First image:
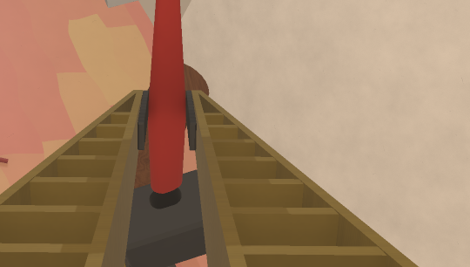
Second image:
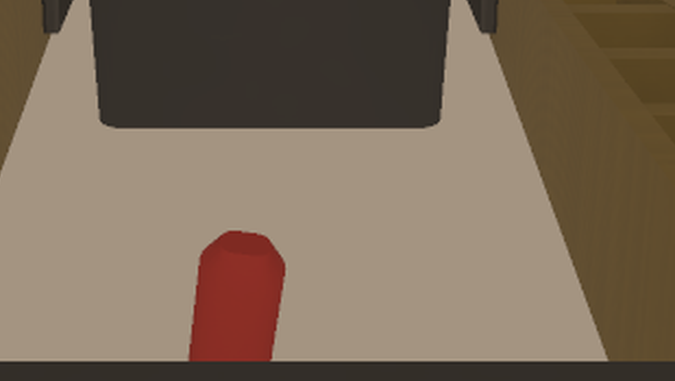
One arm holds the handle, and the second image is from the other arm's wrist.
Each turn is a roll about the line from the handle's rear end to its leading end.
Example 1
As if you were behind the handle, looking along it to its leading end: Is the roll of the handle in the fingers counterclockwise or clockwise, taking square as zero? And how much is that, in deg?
counterclockwise, 21°
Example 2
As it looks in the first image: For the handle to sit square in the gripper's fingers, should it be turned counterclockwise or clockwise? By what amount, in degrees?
clockwise, 21°
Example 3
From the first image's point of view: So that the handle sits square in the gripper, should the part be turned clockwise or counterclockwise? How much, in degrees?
clockwise, 21°
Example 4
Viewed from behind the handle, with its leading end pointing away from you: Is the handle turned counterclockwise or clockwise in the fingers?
counterclockwise
